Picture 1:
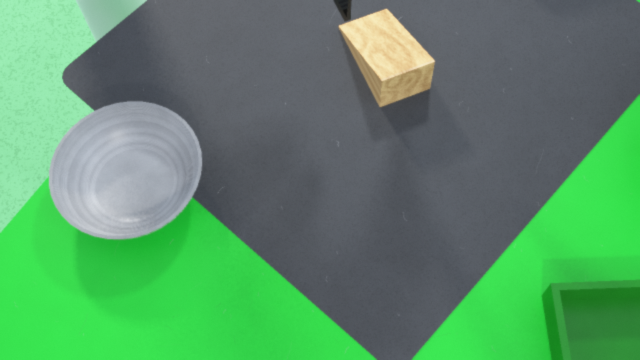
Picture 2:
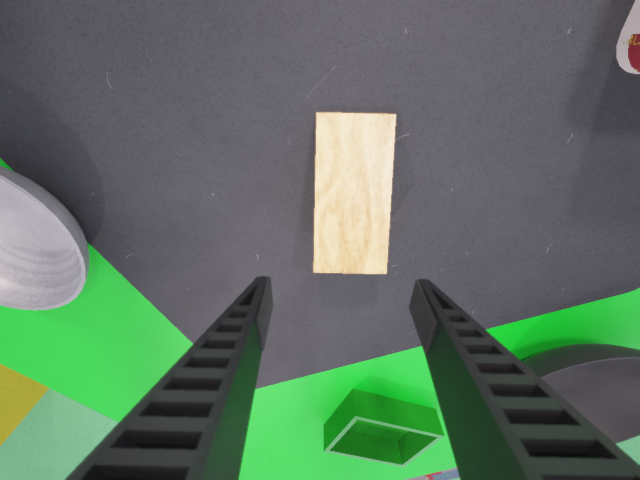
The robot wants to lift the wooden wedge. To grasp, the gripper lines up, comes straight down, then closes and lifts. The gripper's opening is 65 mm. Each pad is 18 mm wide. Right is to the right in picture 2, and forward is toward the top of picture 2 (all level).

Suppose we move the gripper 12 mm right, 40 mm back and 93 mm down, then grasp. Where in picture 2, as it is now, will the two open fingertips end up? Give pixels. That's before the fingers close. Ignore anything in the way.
[308, 250] and [388, 251]

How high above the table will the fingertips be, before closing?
15 mm

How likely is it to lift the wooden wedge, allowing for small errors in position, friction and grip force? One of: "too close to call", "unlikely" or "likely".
likely

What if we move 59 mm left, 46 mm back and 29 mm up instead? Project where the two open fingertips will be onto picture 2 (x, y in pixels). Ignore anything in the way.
[145, 407] and [284, 410]

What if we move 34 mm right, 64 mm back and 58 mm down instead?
[336, 302] and [422, 303]

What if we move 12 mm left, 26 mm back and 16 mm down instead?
[259, 306] and [375, 308]

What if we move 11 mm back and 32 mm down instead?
[282, 267] and [394, 269]

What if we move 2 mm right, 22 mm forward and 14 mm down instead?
[277, 235] and [416, 238]

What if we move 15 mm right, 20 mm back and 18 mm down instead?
[307, 296] and [424, 298]

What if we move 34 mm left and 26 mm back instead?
[211, 328] and [337, 331]

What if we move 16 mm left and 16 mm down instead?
[245, 269] and [371, 272]
